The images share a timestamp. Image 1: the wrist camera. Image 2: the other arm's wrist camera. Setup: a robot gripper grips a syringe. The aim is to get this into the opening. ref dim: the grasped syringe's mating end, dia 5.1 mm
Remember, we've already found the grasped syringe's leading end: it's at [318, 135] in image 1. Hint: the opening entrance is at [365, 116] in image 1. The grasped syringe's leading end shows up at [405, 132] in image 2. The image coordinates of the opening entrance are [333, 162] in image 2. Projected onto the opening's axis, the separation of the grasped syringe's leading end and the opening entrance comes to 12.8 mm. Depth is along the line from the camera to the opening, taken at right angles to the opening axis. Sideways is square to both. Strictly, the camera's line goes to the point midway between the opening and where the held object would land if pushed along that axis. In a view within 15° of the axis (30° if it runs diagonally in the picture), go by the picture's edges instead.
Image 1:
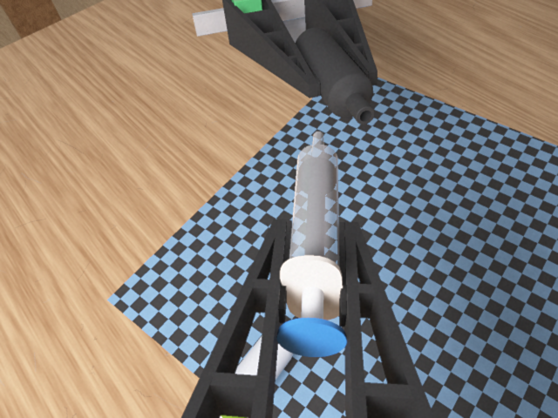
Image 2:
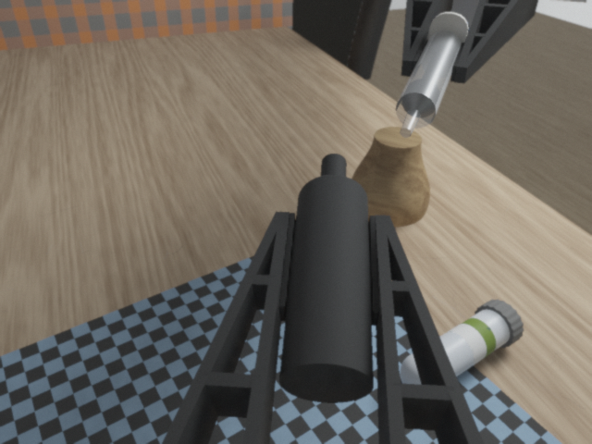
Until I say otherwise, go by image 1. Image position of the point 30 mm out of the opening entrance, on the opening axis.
[394, 153]

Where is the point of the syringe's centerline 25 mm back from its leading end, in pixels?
[317, 176]

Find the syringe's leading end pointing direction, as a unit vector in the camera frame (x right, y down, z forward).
[0.08, -0.71, 0.70]

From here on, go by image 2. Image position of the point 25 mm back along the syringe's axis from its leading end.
[420, 99]

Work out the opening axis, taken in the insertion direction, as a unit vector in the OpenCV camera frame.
[-0.08, 0.74, -0.66]

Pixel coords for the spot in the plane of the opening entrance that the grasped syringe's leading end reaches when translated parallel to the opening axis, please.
[408, 156]

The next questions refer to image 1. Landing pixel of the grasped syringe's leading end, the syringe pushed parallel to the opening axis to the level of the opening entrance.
[309, 120]

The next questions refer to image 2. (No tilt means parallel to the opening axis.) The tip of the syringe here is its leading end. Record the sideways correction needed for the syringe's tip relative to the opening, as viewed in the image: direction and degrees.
Right, 18°

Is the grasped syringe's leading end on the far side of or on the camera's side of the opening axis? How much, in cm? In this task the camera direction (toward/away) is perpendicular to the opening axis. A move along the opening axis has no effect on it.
0.08 cm to the camera's side

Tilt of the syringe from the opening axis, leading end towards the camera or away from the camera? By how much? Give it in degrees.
6° towards

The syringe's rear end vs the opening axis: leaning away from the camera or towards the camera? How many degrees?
6° away

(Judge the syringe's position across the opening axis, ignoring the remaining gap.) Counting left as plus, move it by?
25.6 mm

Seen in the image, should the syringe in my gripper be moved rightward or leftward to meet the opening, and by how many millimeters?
Leftward, 25.6 mm

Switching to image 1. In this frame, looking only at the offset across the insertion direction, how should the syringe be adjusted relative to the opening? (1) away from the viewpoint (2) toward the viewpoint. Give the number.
1

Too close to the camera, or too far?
Too close.
